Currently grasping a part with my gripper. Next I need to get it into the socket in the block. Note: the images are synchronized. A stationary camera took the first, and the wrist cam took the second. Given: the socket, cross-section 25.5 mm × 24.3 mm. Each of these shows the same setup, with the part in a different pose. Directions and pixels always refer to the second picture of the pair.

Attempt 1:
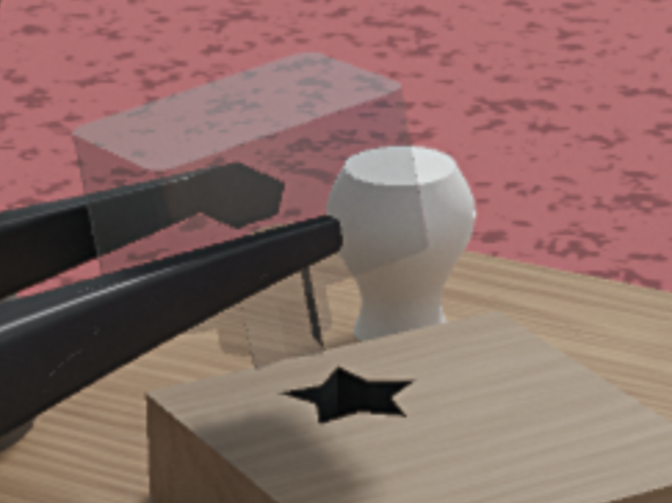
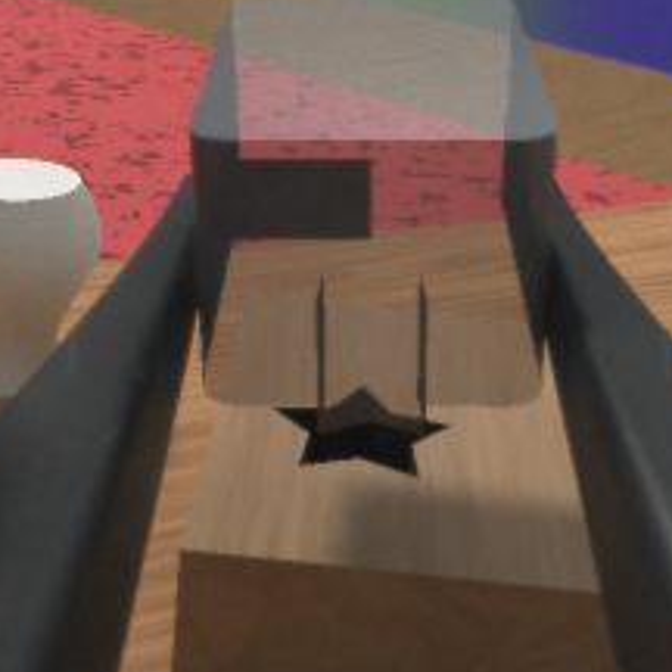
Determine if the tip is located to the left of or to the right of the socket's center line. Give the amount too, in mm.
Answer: Right, 0.8 mm

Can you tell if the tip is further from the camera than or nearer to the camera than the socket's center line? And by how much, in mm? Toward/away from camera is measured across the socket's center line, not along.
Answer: Nearer, 14.2 mm
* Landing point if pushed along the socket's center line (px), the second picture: (361, 486)
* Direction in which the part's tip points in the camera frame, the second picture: [0.01, 0.93, 0.37]

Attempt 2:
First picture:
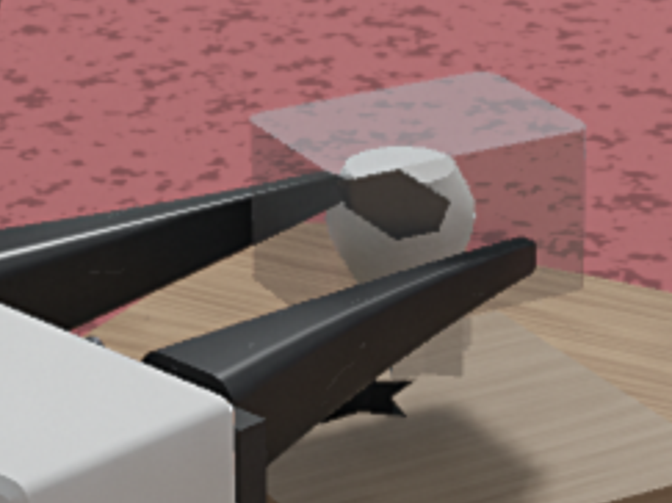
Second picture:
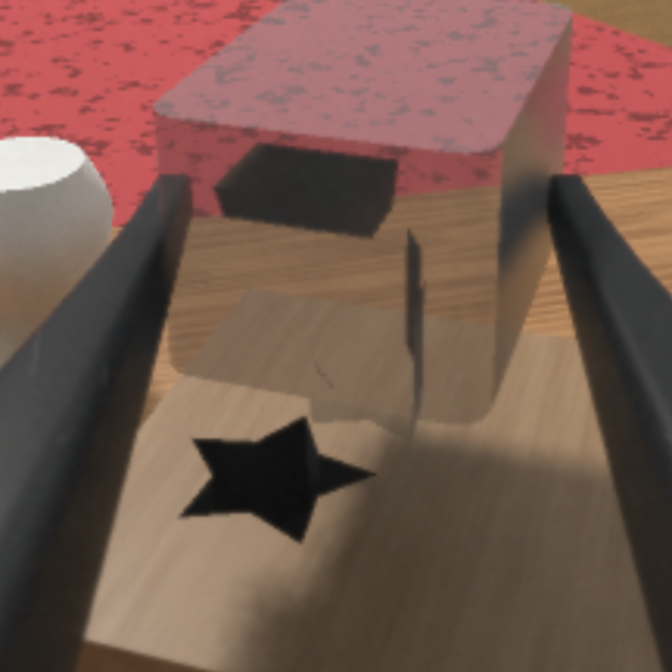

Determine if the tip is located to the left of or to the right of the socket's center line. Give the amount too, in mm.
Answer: Right, 13.9 mm

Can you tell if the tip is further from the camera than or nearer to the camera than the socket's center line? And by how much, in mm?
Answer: Further, 2.2 mm
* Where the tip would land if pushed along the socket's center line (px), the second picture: (381, 462)
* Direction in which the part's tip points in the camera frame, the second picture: [0.01, 0.93, 0.37]

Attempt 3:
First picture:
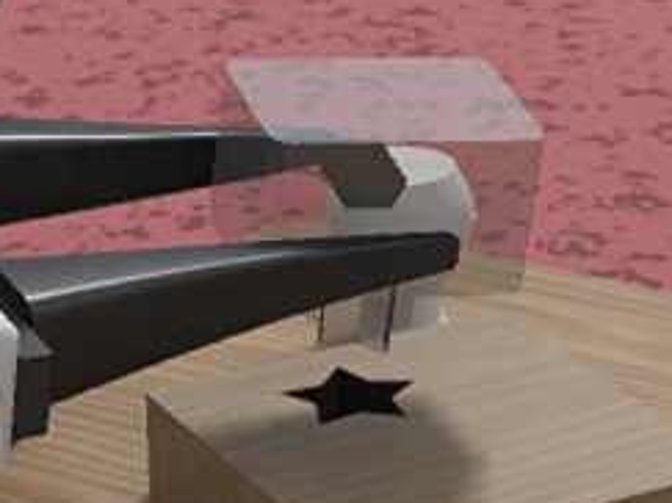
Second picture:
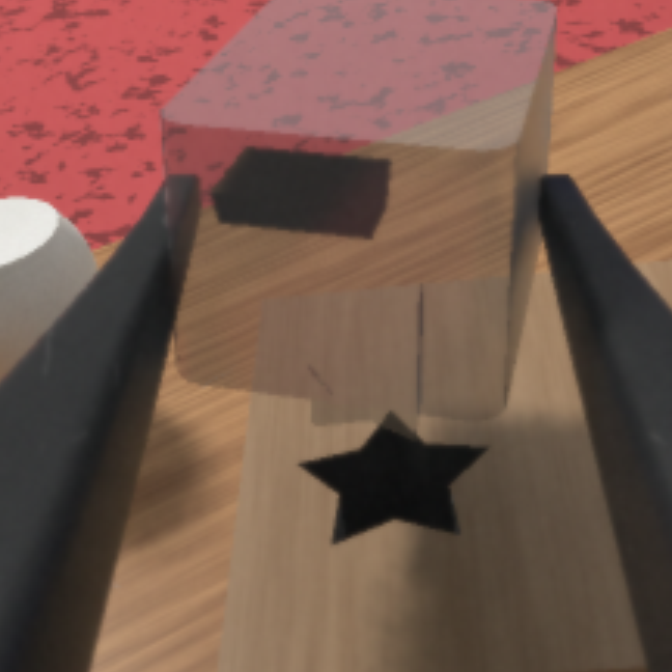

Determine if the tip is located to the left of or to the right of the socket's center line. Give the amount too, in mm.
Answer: Left, 0.4 mm

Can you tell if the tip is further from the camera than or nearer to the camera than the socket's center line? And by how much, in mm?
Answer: Further, 0.8 mm
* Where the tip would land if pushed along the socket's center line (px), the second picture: (390, 473)
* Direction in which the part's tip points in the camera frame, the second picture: [0.01, 0.93, 0.37]

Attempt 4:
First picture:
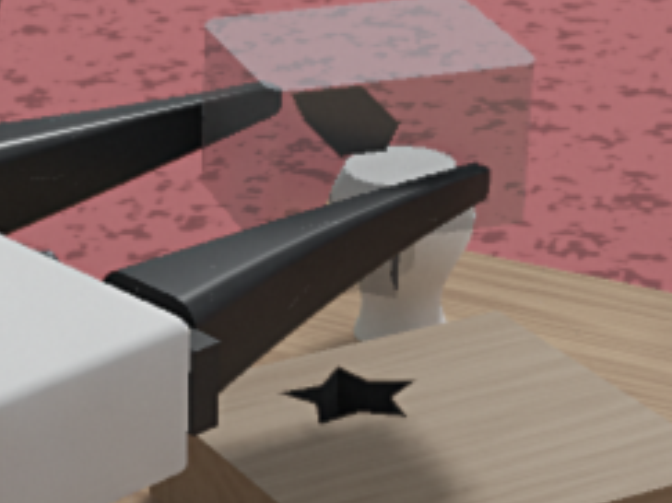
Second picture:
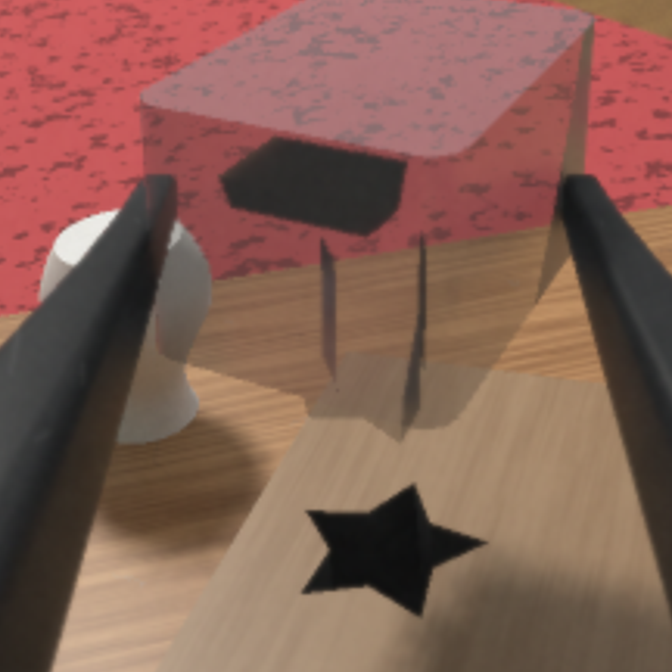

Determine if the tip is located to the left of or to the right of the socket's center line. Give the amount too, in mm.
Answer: Right, 1.2 mm

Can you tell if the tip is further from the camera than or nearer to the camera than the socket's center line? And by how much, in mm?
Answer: Further, 0.7 mm
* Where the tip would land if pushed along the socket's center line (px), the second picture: (394, 542)
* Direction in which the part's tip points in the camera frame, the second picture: [0.01, 0.93, 0.37]

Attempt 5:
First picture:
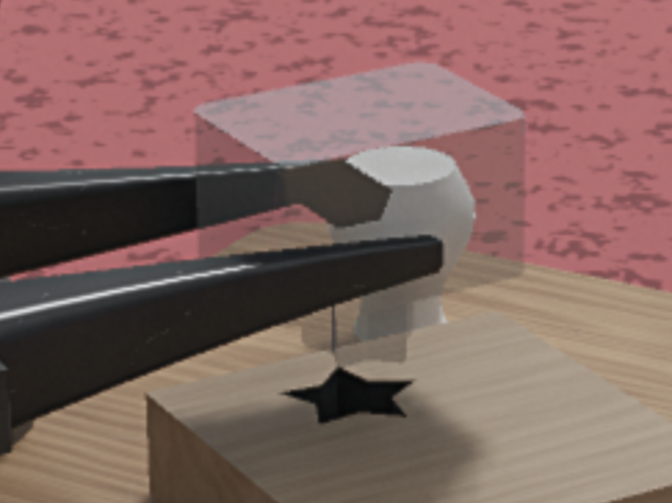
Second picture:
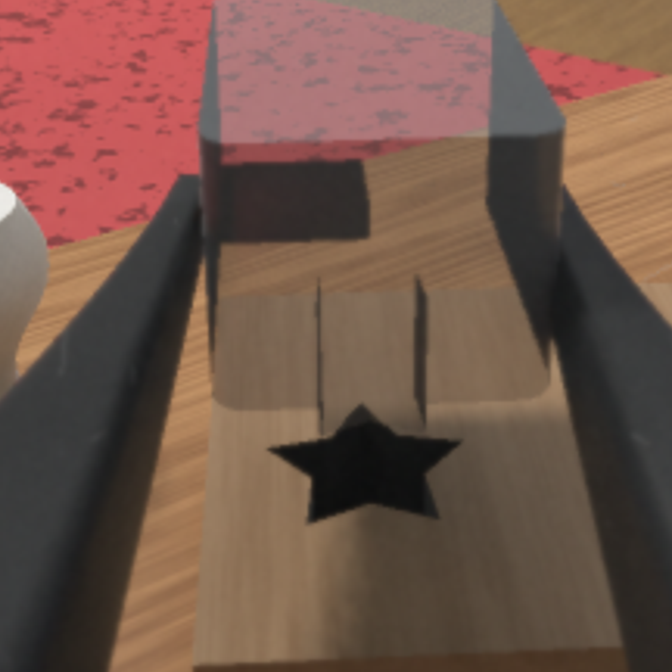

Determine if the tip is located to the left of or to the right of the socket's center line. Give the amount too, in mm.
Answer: Left, 0.1 mm

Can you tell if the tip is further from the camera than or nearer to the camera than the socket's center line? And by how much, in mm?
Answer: Further, 2.1 mm
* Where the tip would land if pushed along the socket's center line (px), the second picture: (366, 454)
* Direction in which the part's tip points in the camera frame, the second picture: [0.01, 0.93, 0.37]

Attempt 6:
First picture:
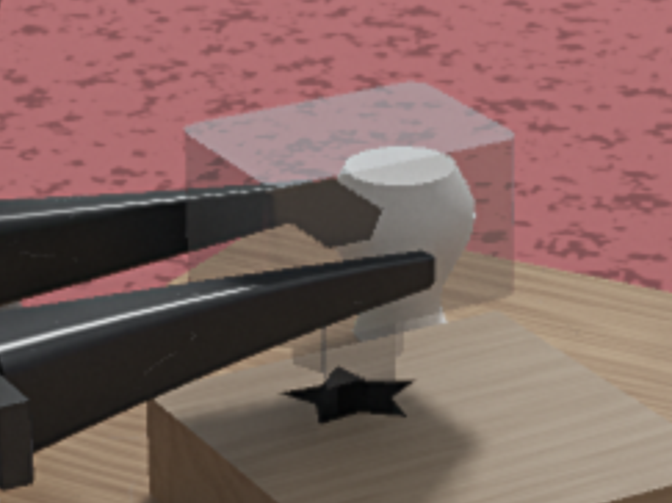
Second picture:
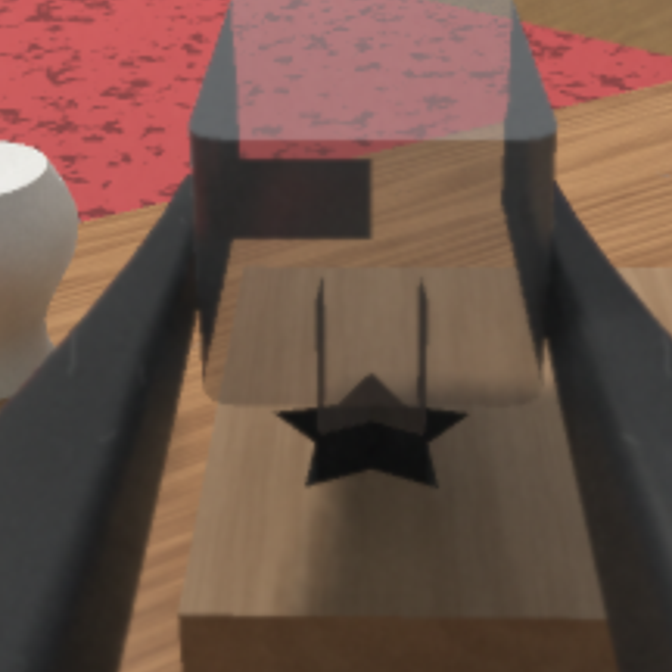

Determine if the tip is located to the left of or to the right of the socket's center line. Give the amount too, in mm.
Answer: 0.0 mm

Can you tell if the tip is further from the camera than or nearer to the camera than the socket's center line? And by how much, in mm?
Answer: 0.0 mm
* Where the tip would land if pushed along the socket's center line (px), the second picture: (371, 432)
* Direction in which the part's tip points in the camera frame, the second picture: [0.01, 0.93, 0.37]
